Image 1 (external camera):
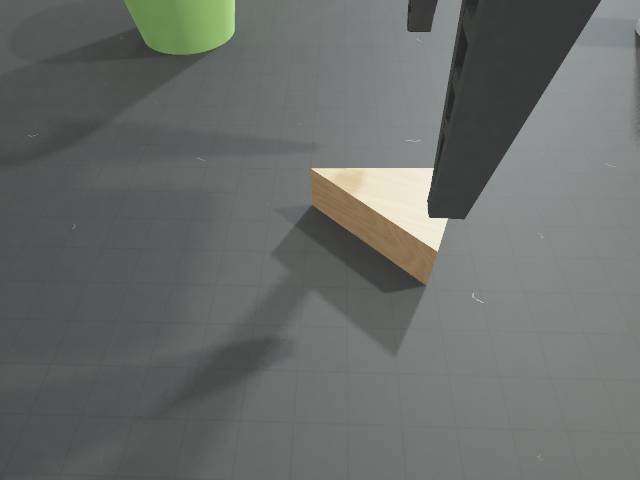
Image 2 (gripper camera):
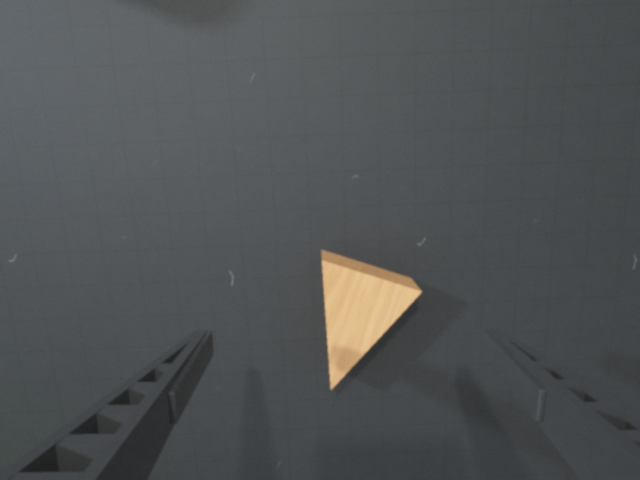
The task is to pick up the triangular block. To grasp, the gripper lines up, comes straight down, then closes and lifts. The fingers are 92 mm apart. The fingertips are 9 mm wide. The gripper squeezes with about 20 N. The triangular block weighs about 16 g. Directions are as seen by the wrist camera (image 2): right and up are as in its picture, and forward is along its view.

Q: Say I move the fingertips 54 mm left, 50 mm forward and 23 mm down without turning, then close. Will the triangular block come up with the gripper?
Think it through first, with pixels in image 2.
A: Open fingertips: (125, 365) and (321, 364)
Their height above the table: 11 mm
Way in: a finger hits the triangular block at (330, 383).
Answer: No
